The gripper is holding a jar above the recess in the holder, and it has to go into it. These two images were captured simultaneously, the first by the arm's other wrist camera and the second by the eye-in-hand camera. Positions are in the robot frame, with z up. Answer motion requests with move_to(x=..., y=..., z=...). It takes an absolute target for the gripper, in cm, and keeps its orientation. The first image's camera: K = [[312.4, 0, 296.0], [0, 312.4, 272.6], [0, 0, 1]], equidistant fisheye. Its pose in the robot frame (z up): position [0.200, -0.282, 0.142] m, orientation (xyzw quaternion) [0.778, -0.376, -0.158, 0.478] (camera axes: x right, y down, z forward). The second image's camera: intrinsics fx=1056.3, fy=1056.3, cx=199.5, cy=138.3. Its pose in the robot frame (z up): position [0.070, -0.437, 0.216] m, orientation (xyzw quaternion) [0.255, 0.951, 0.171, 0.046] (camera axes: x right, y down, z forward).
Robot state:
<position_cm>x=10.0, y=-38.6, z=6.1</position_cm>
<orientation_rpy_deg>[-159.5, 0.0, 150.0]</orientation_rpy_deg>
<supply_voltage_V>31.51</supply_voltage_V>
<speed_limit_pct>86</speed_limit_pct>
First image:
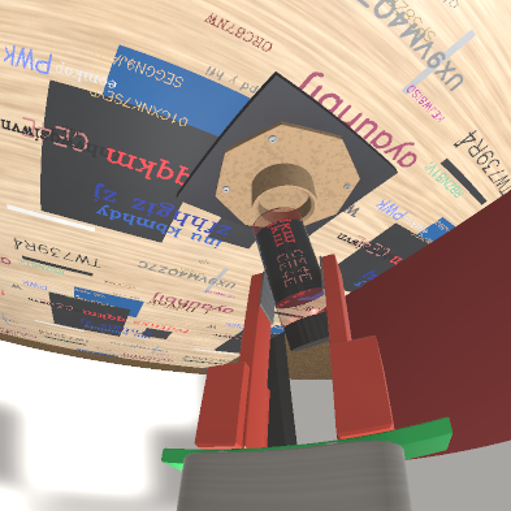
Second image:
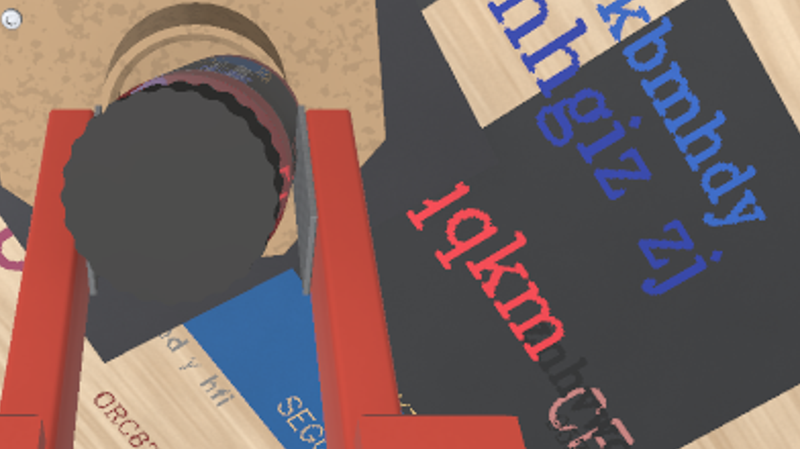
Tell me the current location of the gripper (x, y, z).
x=10.0, y=-38.6, z=6.1
